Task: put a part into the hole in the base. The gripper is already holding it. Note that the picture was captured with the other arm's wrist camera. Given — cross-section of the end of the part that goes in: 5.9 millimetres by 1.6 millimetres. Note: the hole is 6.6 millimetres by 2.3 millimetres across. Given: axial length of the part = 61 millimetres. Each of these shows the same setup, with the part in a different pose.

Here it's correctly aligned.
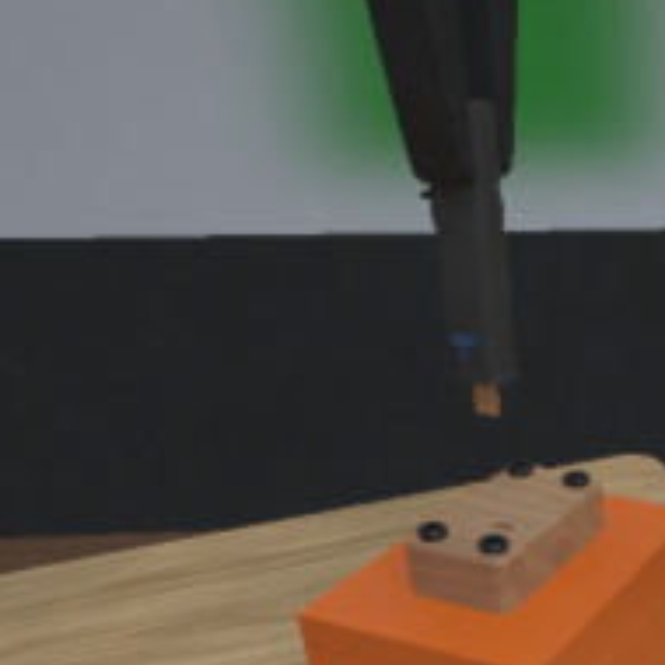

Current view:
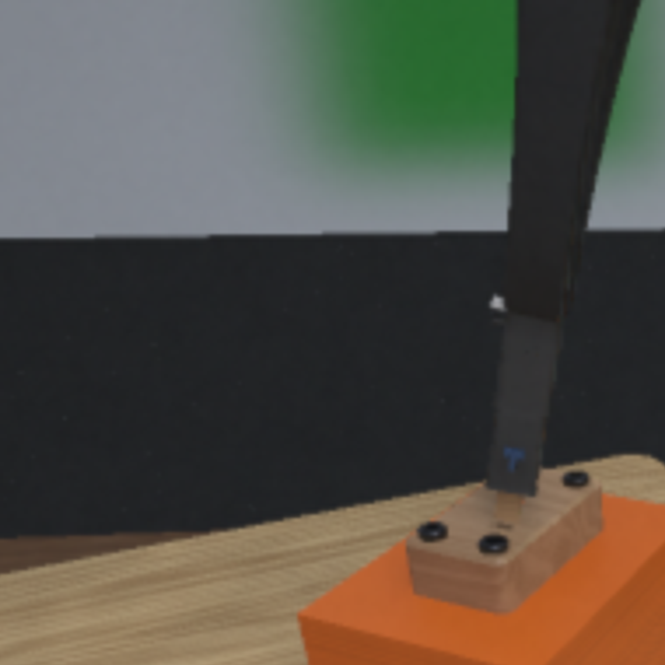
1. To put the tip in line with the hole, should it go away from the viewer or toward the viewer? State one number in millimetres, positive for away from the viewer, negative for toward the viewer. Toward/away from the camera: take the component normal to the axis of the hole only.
-1.4
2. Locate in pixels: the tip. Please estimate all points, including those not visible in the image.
(507, 520)
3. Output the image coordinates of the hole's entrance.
(501, 526)

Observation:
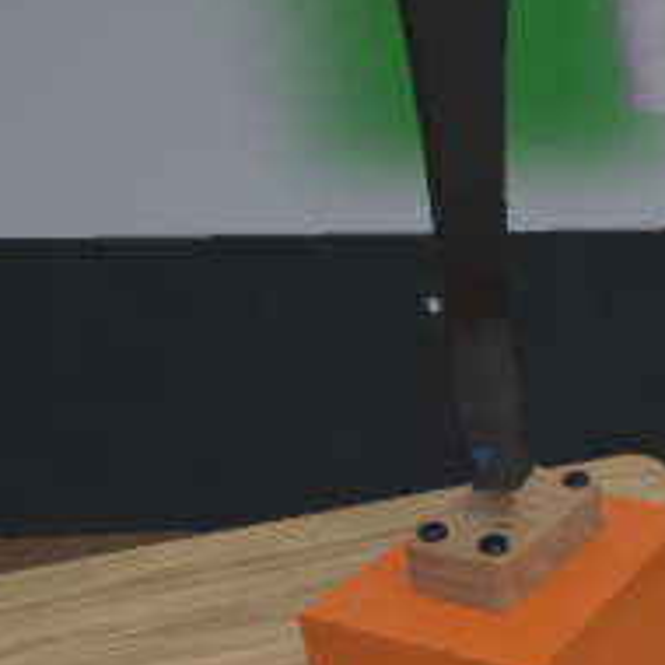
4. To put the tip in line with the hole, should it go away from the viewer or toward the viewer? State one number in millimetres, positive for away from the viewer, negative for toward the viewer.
-1.6
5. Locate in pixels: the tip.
(505, 513)
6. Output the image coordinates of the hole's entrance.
(501, 526)

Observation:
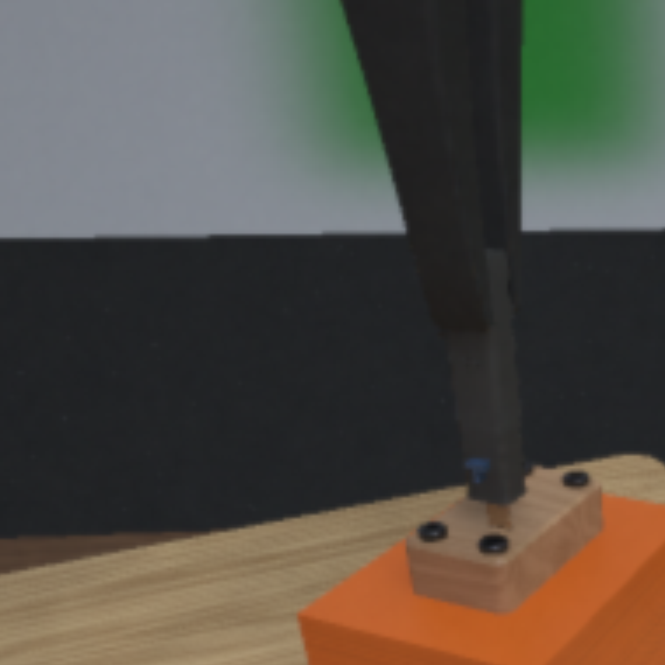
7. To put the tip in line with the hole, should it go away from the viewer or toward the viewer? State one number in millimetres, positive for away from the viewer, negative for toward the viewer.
-0.1
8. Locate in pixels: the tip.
(500, 525)
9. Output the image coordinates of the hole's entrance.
(501, 526)

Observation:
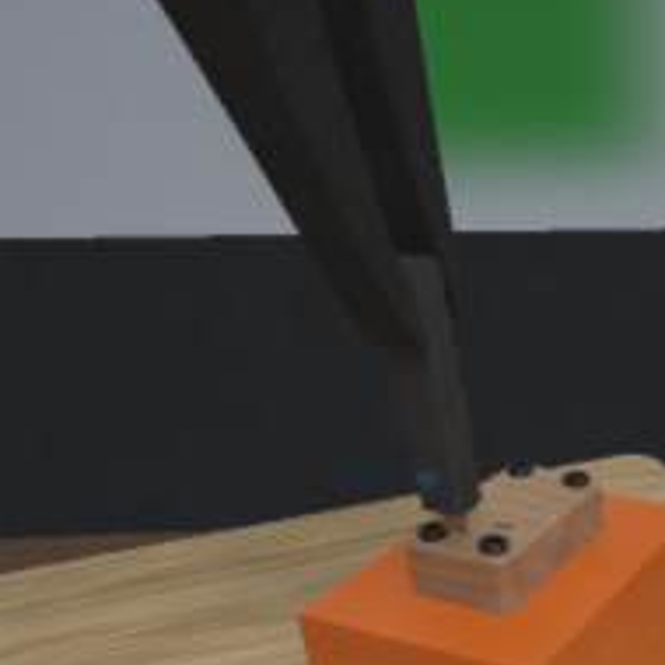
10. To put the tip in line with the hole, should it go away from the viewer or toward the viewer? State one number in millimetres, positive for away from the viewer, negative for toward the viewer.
4.1
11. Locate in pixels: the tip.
(458, 532)
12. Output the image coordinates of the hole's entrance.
(501, 526)

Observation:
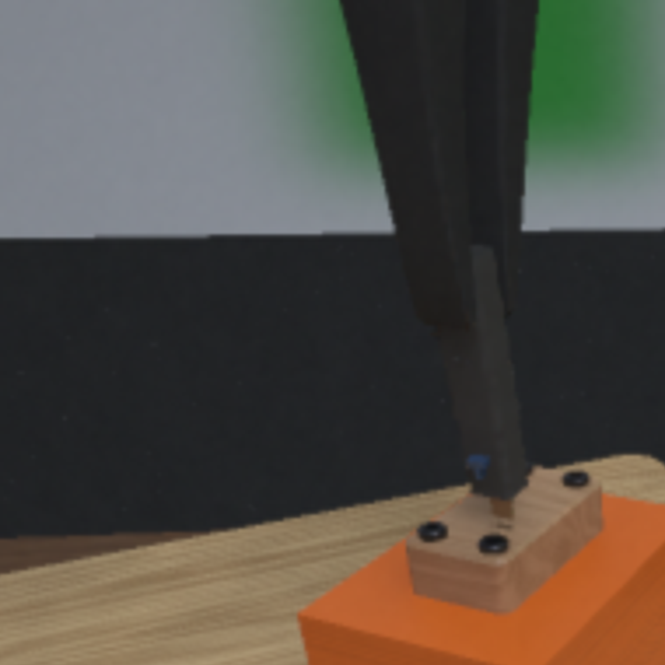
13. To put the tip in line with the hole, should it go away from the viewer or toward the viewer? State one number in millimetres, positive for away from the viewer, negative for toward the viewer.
-1.7
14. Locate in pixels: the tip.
(505, 516)
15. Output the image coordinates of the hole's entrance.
(501, 526)

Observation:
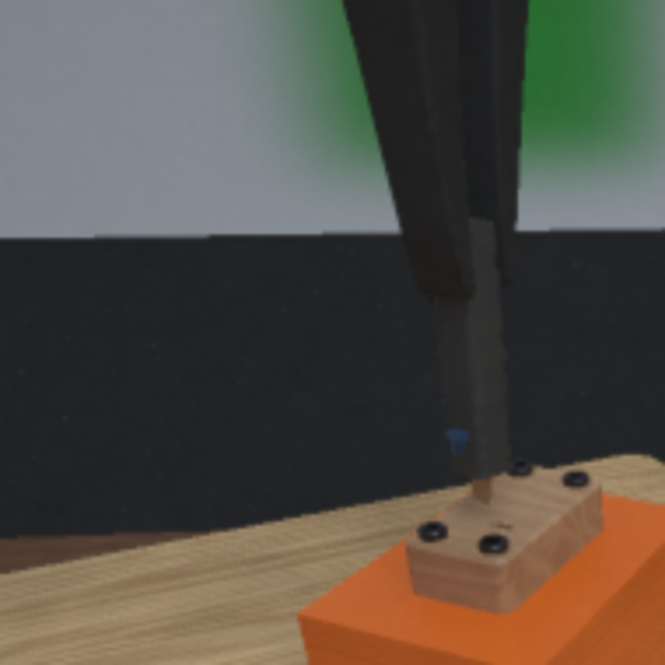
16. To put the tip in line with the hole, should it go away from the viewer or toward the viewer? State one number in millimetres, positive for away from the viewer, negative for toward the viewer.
-1.9
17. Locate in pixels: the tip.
(484, 501)
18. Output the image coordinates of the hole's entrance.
(501, 526)

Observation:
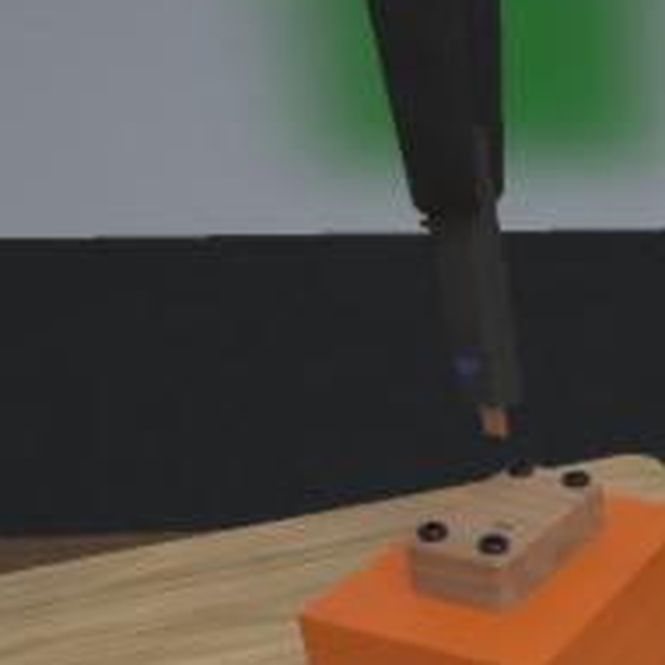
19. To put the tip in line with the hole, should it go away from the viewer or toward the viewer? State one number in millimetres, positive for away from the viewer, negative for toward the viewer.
0.4
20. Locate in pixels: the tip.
(497, 433)
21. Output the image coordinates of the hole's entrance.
(501, 526)
